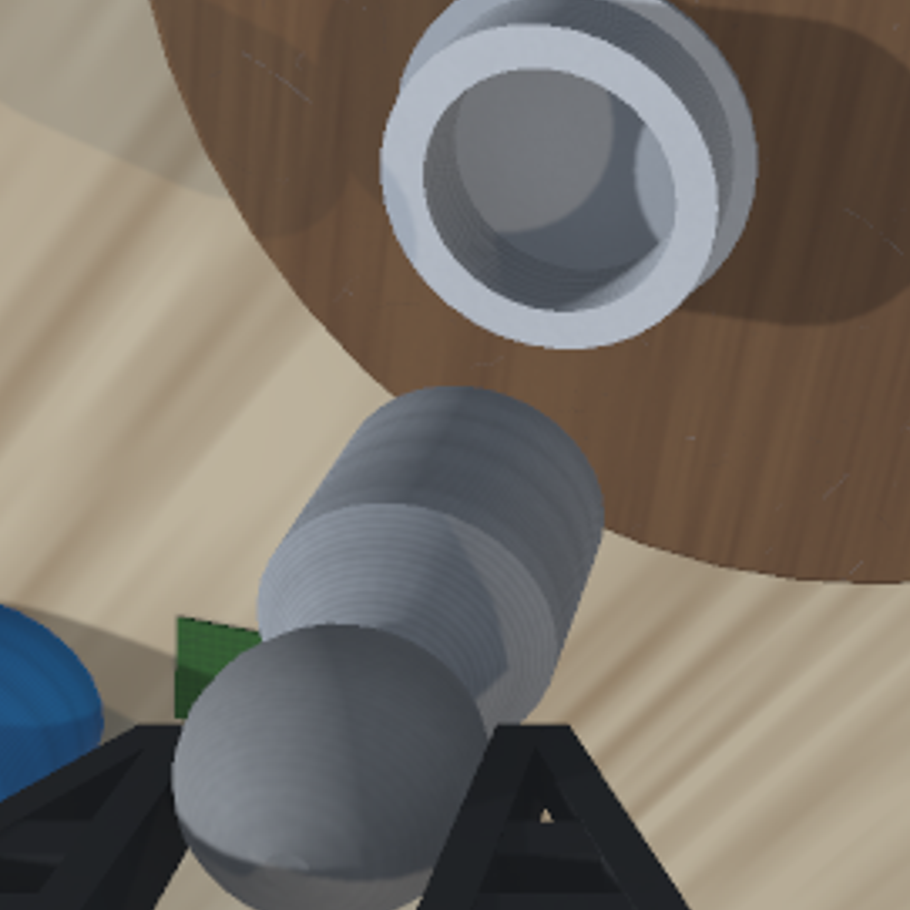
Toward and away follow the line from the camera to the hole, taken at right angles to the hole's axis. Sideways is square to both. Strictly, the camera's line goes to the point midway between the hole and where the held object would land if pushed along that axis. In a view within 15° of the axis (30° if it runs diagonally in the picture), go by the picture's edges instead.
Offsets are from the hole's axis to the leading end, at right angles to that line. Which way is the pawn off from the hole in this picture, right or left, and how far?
Right, 6.9 mm
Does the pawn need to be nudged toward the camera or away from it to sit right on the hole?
Toward it
